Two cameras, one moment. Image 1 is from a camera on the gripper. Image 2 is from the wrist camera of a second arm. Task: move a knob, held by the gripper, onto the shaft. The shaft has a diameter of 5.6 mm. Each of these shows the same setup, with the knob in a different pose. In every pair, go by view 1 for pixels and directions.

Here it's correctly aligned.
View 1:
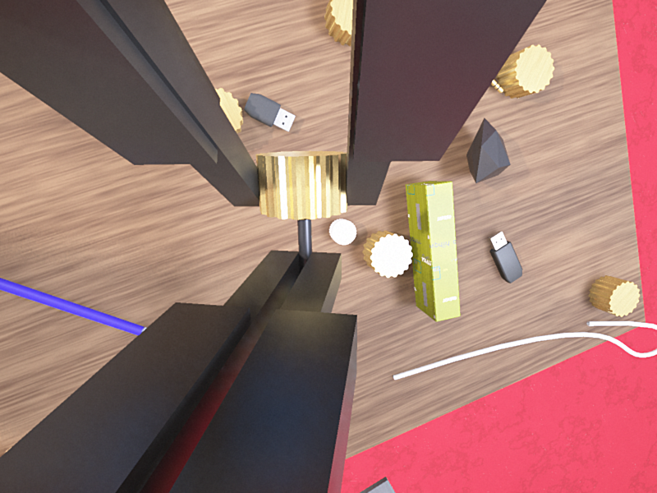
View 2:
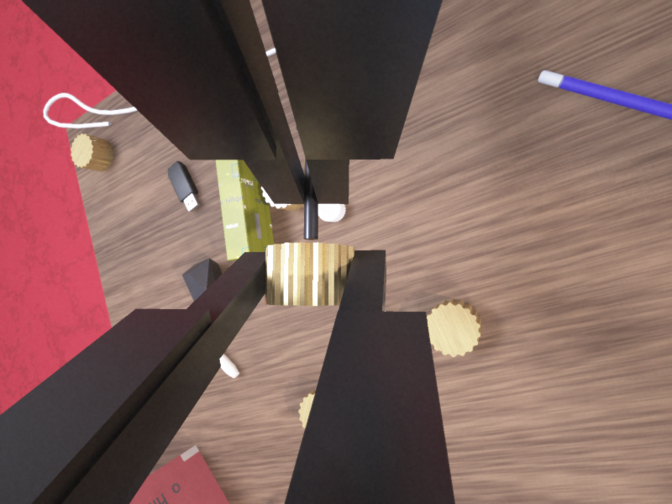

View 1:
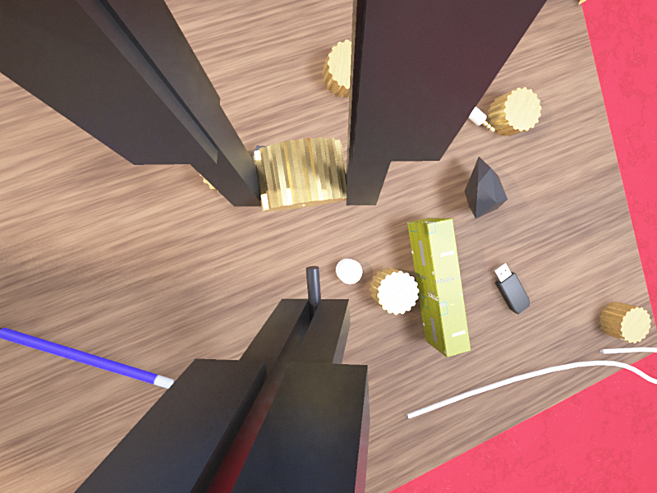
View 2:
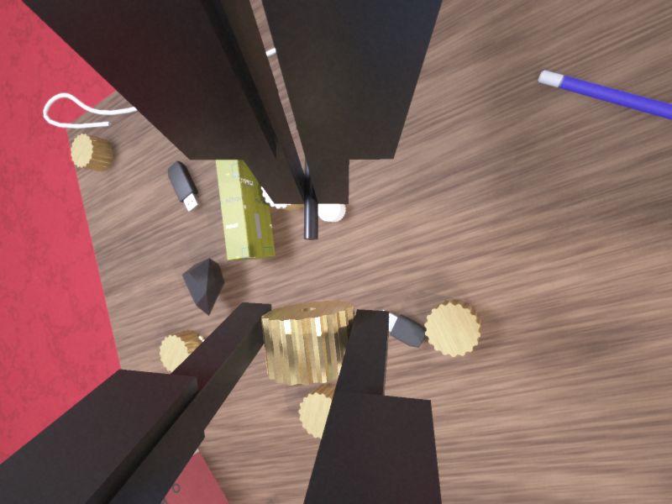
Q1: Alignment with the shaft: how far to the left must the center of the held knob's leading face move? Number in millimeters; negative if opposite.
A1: -1

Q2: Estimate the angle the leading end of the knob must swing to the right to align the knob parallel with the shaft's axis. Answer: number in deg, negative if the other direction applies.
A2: -4

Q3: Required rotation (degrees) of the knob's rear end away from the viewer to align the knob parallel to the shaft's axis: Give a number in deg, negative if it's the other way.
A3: -9

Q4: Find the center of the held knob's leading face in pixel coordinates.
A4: (306, 204)

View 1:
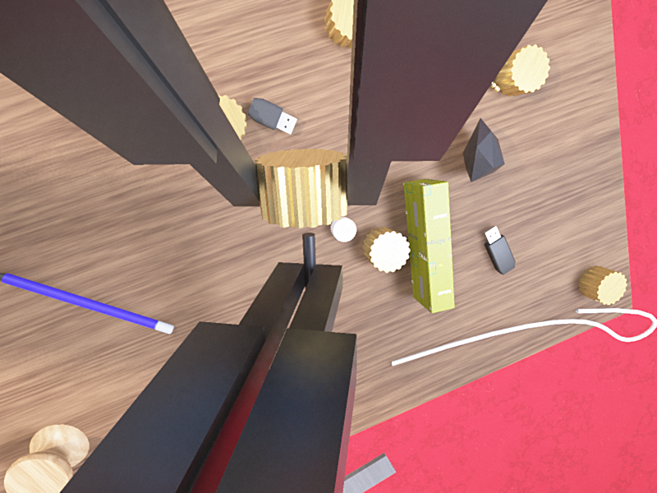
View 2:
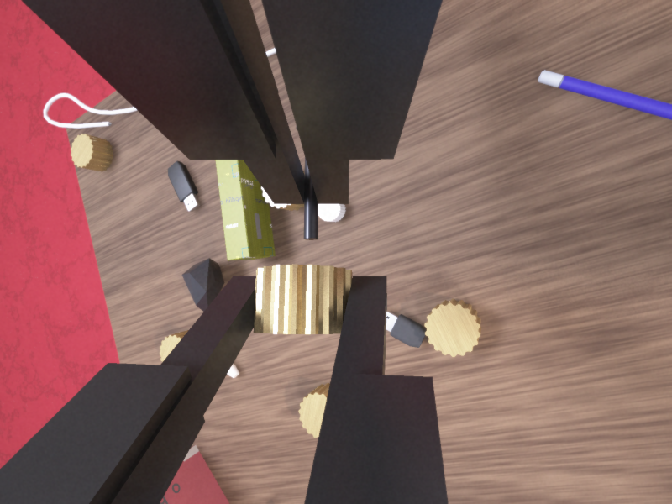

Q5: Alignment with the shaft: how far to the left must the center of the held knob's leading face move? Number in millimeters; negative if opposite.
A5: -1

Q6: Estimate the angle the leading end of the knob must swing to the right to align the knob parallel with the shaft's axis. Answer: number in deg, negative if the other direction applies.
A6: -1

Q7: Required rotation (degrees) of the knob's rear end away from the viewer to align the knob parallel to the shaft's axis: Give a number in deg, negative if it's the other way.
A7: 4

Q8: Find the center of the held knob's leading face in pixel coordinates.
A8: (304, 211)
